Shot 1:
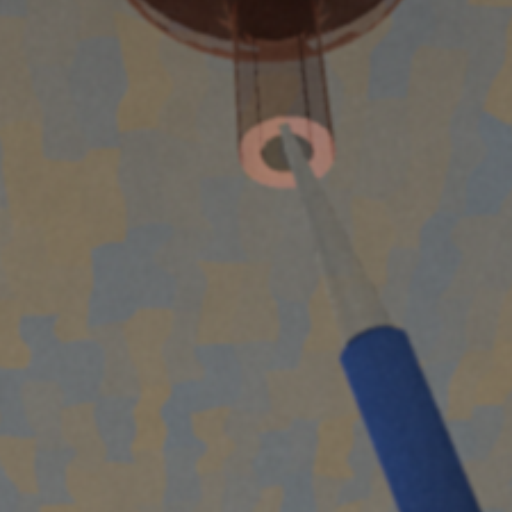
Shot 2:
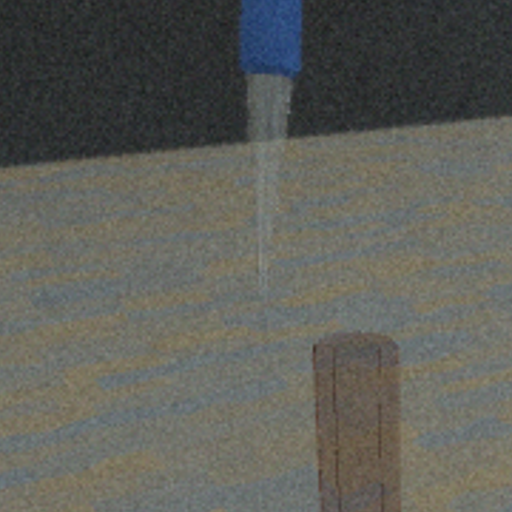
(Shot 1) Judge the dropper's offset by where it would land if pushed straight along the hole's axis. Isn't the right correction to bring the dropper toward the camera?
No
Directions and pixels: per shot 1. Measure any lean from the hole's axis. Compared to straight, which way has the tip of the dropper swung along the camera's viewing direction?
Toward the camera
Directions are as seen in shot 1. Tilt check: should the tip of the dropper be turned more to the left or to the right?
right
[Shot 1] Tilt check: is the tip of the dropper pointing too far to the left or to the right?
left
